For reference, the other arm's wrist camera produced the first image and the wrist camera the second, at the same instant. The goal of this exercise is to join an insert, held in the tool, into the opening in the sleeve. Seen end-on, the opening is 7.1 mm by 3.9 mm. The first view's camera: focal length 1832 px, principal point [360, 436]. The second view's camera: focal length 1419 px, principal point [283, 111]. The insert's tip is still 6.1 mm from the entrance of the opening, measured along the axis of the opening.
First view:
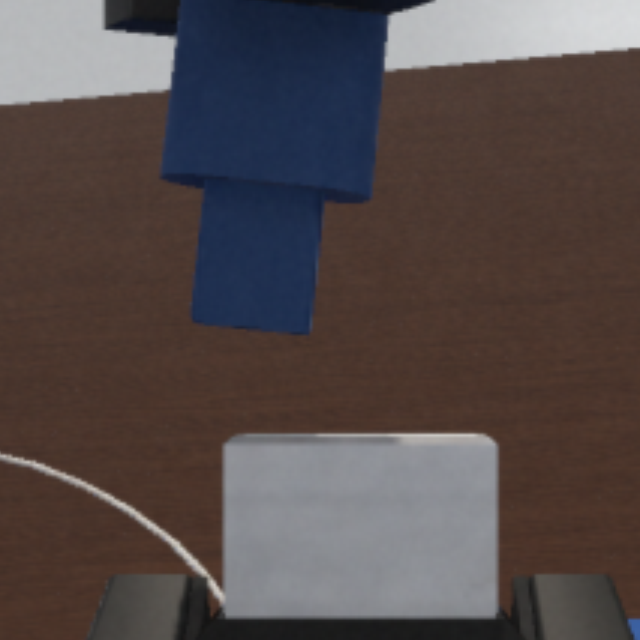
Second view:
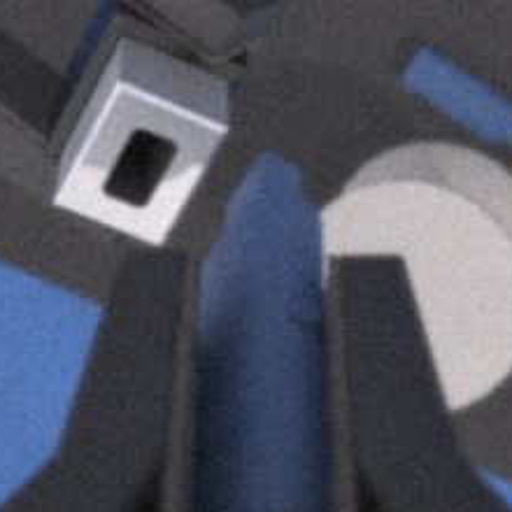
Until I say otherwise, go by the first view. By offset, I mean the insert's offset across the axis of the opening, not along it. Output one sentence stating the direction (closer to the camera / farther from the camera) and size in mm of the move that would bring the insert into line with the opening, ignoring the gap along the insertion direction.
Move it 8.8 mm closer to the camera.

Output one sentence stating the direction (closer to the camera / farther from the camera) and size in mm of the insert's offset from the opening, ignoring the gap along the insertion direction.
The insert is 8.8 mm farther from the camera.

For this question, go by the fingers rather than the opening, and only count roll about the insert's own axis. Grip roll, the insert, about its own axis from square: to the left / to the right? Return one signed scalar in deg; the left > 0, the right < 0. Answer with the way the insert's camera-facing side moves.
27.9

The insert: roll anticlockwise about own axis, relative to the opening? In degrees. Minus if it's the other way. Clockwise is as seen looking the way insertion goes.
-0.9

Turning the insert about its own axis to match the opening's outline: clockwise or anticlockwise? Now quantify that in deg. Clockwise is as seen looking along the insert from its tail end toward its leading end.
0.9 deg anticlockwise

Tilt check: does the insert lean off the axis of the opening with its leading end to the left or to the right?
Left
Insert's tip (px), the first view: [250, 328]
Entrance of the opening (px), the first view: [360, 435]
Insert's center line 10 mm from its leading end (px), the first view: [268, 158]
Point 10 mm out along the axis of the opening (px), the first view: [360, 248]
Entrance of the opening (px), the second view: [139, 168]
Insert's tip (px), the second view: [262, 187]
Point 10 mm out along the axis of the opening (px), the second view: [135, 231]
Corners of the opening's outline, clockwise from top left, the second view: [137, 128], [177, 145], [142, 207], [102, 191]
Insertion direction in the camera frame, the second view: [-0.05, -0.48, 0.88]
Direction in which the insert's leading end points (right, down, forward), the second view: [-0.01, -0.56, 0.83]
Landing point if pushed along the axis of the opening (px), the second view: [260, 150]
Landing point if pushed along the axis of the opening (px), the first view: [250, 433]
